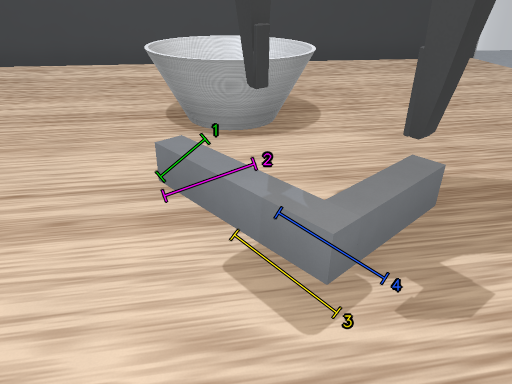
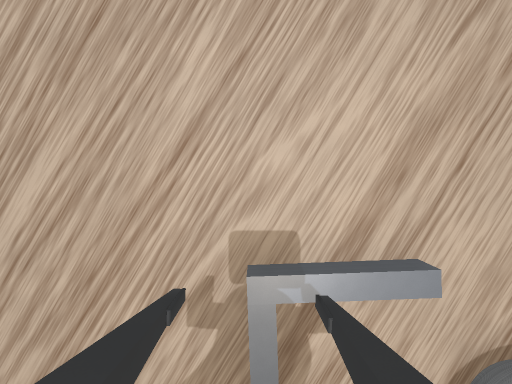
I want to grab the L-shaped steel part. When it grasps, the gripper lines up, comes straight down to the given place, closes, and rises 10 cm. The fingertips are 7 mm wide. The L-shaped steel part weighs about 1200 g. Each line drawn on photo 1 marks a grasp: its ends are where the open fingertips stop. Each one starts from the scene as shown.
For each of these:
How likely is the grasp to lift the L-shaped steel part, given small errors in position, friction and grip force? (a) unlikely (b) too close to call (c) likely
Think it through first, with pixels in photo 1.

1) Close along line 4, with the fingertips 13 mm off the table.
Open fingertips: (278, 212) and (384, 278)
Way in: a finger hits the L-shaped steel part at (273, 187).
Answer: a

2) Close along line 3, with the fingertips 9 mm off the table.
Open fingertips: (234, 234) and (336, 312)
Way in: clear.
Between the pads: nothing. They close 10 mm to the side of it.
Answer: a
